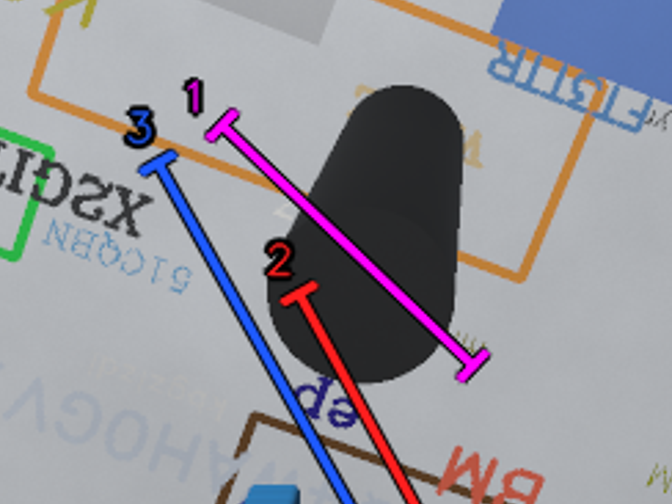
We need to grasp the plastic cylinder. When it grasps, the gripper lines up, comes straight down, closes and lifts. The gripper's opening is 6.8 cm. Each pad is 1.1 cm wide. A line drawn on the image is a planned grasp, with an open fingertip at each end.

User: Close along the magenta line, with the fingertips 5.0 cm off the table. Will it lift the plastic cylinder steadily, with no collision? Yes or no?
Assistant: Yes
